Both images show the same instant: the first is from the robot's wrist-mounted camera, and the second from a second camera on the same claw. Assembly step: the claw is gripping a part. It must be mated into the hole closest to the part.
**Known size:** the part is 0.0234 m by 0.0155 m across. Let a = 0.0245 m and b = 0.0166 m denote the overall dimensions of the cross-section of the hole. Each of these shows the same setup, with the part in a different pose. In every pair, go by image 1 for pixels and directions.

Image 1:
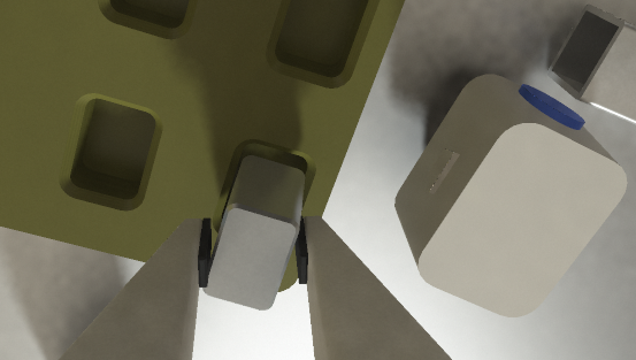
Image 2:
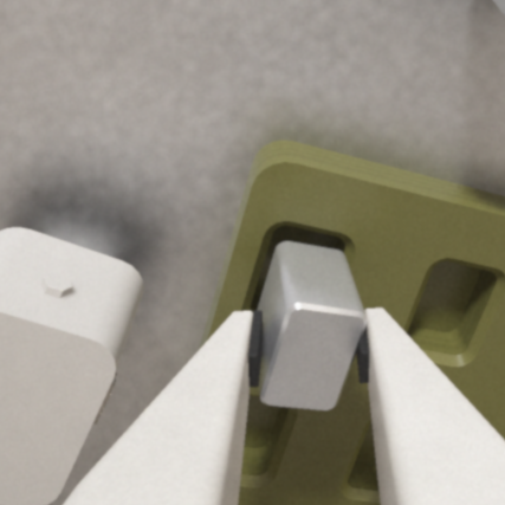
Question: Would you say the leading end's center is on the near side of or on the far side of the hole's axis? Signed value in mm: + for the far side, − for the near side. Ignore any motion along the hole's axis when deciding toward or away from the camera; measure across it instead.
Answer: 0
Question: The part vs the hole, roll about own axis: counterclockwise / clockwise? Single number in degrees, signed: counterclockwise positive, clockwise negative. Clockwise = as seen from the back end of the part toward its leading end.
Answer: 0.7
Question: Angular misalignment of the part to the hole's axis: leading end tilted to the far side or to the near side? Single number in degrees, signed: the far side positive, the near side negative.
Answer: 0.8
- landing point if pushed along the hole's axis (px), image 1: (263, 196)
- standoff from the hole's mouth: 3 mm

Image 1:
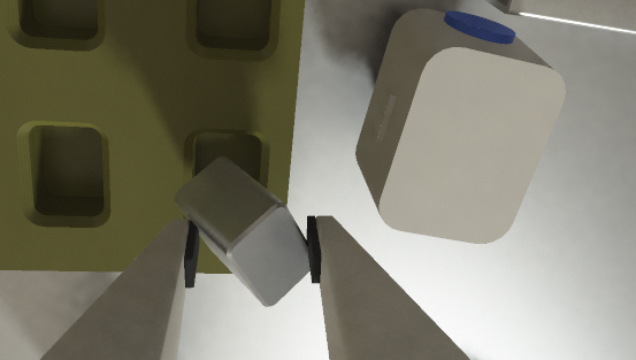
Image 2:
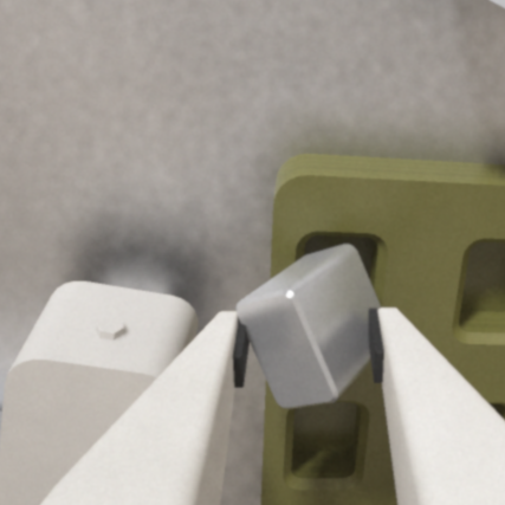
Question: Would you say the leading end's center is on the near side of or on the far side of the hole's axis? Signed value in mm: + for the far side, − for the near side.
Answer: 2
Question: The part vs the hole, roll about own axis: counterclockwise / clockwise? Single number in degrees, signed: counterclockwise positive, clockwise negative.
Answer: 31.1
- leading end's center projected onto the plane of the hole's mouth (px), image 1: (219, 189)
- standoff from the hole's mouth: 7 mm

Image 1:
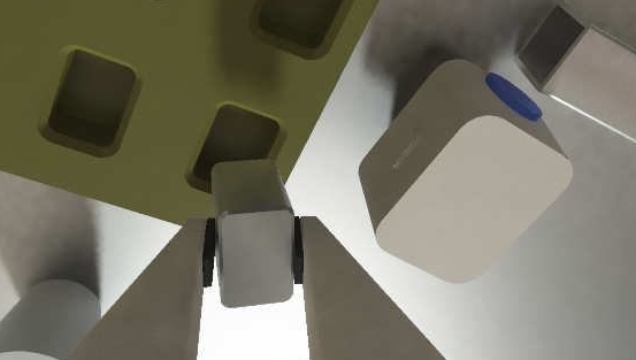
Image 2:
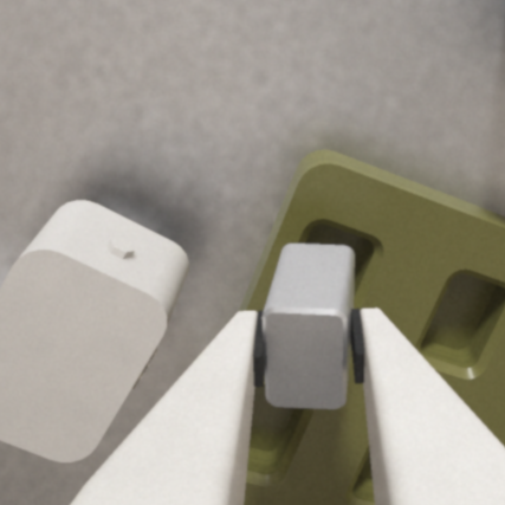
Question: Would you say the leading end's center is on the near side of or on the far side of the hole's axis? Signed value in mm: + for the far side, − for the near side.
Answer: 4
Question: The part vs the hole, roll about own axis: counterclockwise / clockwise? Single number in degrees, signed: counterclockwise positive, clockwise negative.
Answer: 21.8
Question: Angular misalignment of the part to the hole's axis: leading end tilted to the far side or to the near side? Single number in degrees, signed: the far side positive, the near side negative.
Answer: 9.6
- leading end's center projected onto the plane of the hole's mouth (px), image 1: (247, 168)
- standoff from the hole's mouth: 15 mm
